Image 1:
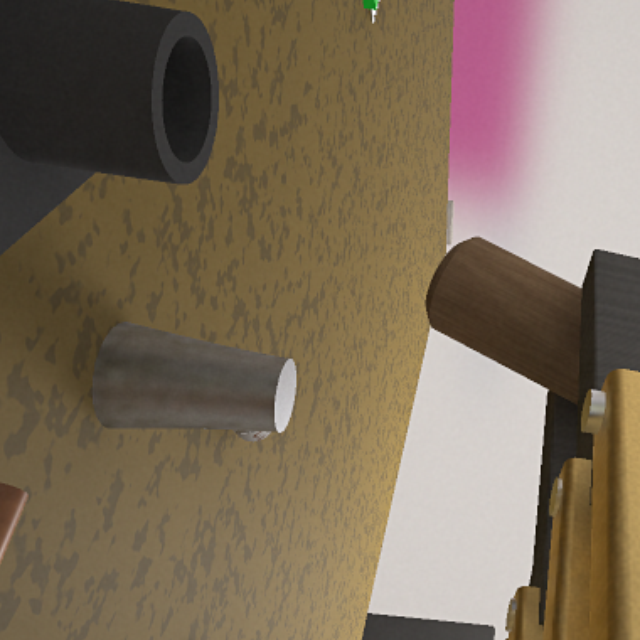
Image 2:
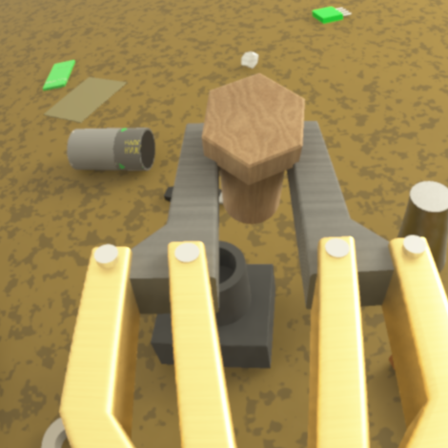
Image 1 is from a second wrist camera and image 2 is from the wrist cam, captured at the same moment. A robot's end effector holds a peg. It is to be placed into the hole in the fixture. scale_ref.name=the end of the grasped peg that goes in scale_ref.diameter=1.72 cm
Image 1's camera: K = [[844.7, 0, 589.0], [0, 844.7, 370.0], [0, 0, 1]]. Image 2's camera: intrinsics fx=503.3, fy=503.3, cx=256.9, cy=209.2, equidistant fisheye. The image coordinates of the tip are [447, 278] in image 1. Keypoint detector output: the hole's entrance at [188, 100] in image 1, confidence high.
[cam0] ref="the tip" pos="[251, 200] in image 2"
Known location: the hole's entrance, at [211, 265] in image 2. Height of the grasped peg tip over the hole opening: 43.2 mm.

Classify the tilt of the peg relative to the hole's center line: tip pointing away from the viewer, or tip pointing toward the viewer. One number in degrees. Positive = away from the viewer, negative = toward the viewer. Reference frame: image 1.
17
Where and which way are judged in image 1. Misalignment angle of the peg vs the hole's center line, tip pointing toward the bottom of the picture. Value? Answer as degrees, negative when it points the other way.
-17
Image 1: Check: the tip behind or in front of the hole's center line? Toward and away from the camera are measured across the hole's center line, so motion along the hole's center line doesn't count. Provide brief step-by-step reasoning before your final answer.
Image 1: tip at [447, 278], hole at [188, 100]
Image 2: tip at [251, 200], hole at [211, 265]
Let g be the gap along the axis, d the offset away from image 1's camera, and s the offset downward in image 1
s ≈ 22.2 mm
In image 1 it looks 40.0 mm out along the axis: 0.93 g + 0.36 d - 0.03 s = 40.0
In image 2 it looks 16.3 mm across the axis (right is positive): 0.71 d + 0.7 s = 16.3
Solving: g = 43.3 mm, d = 1.1 mm
Final answer: behind
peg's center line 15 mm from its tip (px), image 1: [525, 318]
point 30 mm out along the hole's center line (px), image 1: [380, 130]
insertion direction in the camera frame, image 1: [-0.99, -0.13, -0.09]
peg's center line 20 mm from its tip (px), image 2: [252, 170]
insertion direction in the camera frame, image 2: [0.09, 0.71, 0.70]
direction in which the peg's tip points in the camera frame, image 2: [-0.03, 0.38, 0.92]
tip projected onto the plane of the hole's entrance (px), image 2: [262, 285]
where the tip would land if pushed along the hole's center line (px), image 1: [182, 241]
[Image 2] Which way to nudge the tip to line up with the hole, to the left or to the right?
left
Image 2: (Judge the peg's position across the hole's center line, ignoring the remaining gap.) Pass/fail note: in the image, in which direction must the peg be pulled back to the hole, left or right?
Left
